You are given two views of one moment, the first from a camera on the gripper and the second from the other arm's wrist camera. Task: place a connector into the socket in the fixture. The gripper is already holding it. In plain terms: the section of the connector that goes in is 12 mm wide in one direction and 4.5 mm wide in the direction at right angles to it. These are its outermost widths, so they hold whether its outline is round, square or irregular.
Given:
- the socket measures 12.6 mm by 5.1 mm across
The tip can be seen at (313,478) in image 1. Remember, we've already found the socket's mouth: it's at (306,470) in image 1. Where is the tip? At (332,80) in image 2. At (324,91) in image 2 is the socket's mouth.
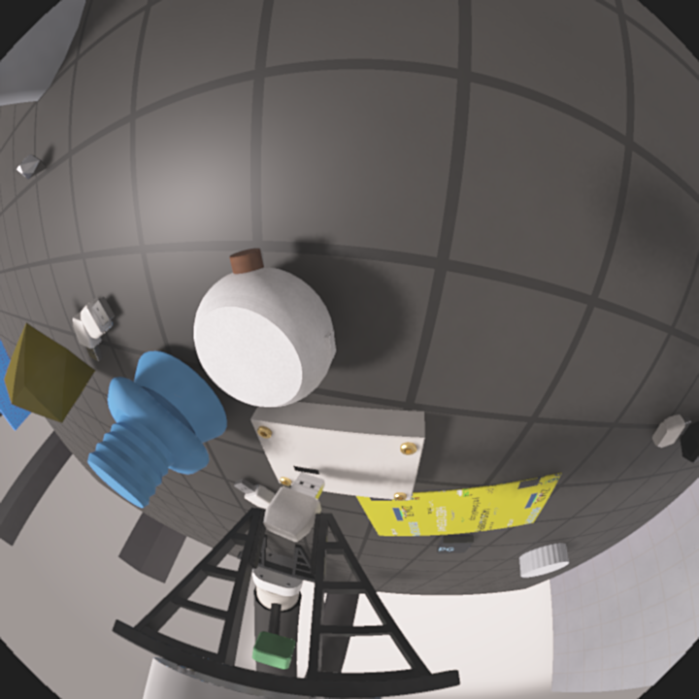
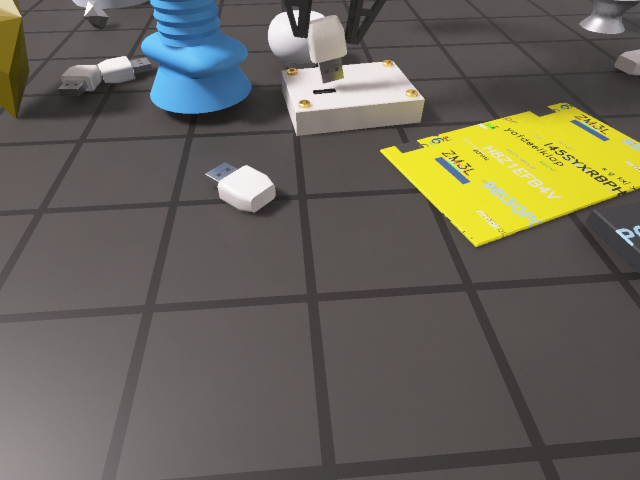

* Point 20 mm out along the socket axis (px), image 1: (294,507)
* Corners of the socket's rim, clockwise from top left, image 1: (292,465), (318,469), (319,475), (294,471)
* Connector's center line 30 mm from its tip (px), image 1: (280,531)
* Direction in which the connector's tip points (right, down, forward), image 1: [0.34, -0.42, 0.84]
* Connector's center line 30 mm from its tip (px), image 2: (322,20)
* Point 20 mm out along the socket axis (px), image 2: (324,54)
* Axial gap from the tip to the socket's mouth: 5 mm
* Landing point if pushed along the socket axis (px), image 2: (332,88)
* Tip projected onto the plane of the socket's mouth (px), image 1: (315,469)
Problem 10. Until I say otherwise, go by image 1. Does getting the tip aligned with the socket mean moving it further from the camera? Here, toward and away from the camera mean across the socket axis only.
Yes
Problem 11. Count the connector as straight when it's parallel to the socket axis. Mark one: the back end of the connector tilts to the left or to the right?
left
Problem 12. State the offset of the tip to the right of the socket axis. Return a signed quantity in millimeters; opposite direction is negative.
4
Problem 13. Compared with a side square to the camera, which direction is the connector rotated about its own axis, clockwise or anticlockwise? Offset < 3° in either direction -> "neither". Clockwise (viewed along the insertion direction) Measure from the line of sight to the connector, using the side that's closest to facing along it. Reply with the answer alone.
Anticlockwise
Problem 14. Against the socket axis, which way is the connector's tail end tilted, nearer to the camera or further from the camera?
Nearer
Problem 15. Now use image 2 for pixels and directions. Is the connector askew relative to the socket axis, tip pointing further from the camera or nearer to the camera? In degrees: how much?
Nearer, 5°
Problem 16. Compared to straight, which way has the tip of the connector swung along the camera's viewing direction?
Toward the camera
